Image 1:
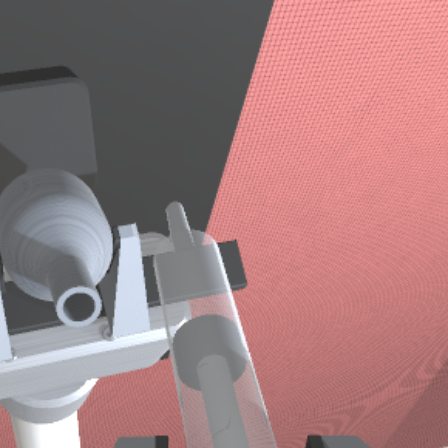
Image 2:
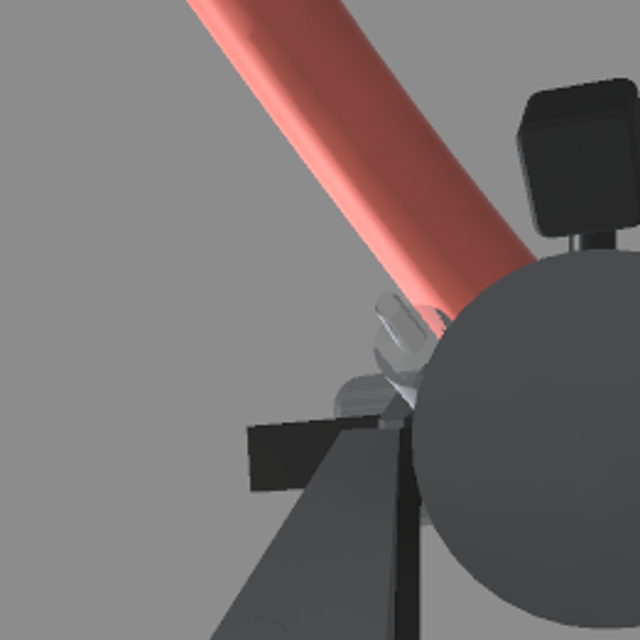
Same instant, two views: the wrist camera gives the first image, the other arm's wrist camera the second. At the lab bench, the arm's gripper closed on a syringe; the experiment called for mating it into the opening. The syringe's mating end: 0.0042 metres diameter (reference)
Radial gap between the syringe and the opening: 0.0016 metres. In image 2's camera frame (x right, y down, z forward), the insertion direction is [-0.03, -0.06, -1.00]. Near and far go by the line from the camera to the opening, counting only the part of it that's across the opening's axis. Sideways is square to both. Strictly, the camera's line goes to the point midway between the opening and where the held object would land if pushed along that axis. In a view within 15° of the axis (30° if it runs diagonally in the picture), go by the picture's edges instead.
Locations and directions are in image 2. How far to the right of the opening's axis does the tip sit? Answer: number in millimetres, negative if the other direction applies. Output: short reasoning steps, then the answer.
Tip at (387, 304), opening at (558, 480)
Gap along the axis ≈ 7.8 mm
Pushed straight in, it lands at (382, 289)
Its miss has a component of 175.6 px left
Scale that way ≈ 8.46 px/mm
Offset = 175.6 / 8.46 = 20.8 mm
Answer: -20.8

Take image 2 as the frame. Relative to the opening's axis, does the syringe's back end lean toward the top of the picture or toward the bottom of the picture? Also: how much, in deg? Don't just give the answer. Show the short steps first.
Tip at (387, 304)
20 mm back along its center line: (421, 352)
If it were straight, that would be at (399, 337)
The difference has a component of 15.5 px toward the bottom of the picture
At about 6.81 px/mm, that's 15.5 / 6.81 = 2.3 mm
Its back end leans asin(2.3 / 20) = 7° that way, so its tip points toward the top of the picture
Answer: 7 degrees down

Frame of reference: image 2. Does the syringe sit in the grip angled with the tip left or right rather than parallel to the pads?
Right

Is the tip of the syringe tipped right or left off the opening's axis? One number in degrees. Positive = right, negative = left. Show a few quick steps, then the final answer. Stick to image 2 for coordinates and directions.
Tip at (387, 304)
20 mm back along its center line: (421, 352)
If it were straight, that would be at (399, 337)
The difference has a component of 22.1 px right
At about 6.9 px/mm, that's 22.1 / 6.9 = 3.2 mm
Its back end leans asin(3.2 / 20) = 9° that way, so its tip points left
Answer: -9

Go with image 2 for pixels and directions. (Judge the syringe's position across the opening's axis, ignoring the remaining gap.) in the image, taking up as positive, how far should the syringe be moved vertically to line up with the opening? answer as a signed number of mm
-23.0 mm

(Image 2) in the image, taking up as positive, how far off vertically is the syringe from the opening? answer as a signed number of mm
+23.0 mm
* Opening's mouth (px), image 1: (79, 307)
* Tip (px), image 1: (174, 209)
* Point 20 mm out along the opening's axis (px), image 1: (97, 357)
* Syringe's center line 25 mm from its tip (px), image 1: (192, 286)
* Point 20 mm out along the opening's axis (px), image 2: (547, 491)
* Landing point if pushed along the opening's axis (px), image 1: (163, 194)

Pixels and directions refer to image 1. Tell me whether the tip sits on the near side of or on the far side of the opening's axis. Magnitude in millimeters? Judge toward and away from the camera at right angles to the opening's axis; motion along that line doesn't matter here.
14.4 mm to the near side

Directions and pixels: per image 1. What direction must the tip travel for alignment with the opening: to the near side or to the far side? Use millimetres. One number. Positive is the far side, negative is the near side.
+14.4
